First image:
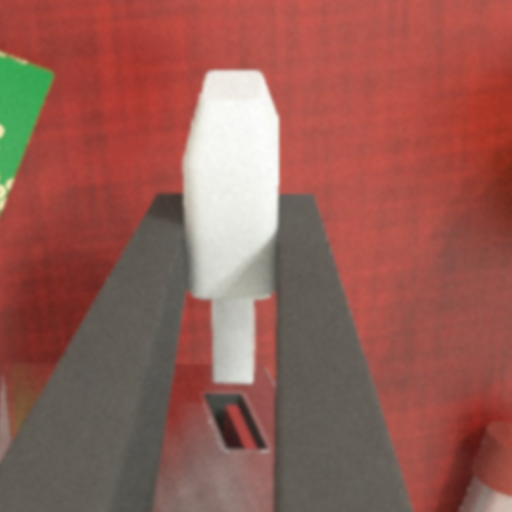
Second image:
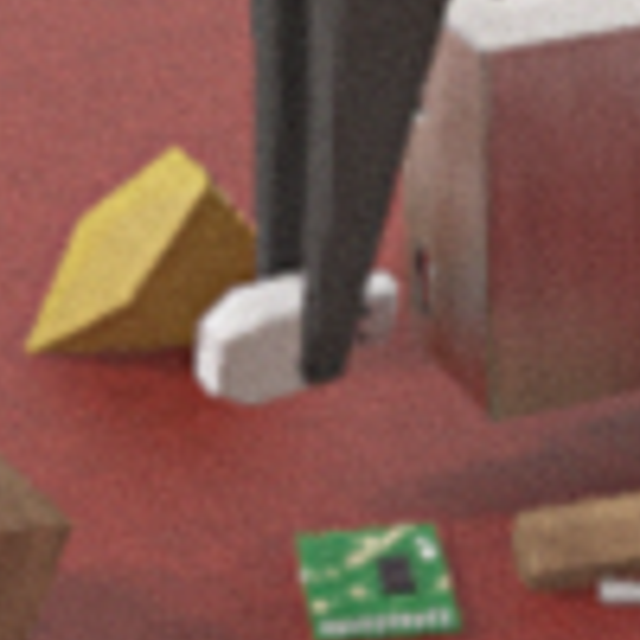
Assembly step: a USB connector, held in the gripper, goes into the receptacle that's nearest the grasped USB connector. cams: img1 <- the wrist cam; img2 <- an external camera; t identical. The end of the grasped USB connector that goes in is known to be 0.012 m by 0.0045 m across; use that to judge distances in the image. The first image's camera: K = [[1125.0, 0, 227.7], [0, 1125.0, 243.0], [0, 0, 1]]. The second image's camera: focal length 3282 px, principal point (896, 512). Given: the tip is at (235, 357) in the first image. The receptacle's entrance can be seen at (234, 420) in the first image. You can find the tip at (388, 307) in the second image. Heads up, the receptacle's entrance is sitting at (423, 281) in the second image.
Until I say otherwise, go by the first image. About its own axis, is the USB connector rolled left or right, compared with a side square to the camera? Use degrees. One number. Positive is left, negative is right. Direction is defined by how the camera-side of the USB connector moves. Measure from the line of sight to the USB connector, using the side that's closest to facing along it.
3

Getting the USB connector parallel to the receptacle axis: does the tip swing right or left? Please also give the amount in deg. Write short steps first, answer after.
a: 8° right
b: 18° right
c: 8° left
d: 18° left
Tip at (235, 357)
30 mm back along its center line: (232, 112)
If it were straight, that would be at (273, 111)
The difference has a component of 39.5 px left
At about 9.31 px/mm, that's 39.5 / 9.31 = 4.2 mm
Its tail end leans asin(4.2 / 30) = 8° that way, so its tip points right
Answer: c

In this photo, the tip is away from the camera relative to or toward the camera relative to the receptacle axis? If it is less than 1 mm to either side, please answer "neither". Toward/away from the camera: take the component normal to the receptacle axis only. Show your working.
The first image: tip at (235, 357), receptacle at (234, 420)
The second image: tip at (388, 307), receptacle at (423, 281)
Let g be the gap along the axis, d the offset away from the first image's camera, and s the offset to the right in the first image
s ≈ -1.1 mm
In the first image it looks 7.2 mm out along the axis: 0.86 g + 0.5 d = 7.2
In the second image it looks 3.1 mm across the axis (down is positive): 0.7 d - 0.71 s = 3.1
Solving: g = 6.4 mm, d = 3.3 mm
Answer: away

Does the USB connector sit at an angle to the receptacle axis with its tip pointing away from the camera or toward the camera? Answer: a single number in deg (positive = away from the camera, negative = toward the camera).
3

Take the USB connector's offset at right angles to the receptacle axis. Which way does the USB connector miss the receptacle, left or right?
left

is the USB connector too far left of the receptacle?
yes

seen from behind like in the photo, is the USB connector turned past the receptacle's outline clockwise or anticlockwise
clockwise

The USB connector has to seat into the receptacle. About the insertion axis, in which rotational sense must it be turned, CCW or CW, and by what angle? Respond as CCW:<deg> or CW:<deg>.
CCW:16
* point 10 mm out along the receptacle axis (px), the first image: (246, 344)
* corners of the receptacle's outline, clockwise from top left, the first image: (202, 393), (241, 393), (268, 449), (226, 450)
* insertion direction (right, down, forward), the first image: [-0.13, 0.92, 0.37]
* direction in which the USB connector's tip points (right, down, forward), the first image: [0.01, 0.91, 0.40]
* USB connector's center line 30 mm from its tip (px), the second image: (226, 353)
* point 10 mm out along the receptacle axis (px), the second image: (367, 292)
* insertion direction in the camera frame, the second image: [0.86, -0.22, 0.46]
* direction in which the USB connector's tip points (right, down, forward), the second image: [0.77, -0.28, 0.57]
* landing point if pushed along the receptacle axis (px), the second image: (424, 300)
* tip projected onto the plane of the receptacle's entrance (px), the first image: (227, 405)
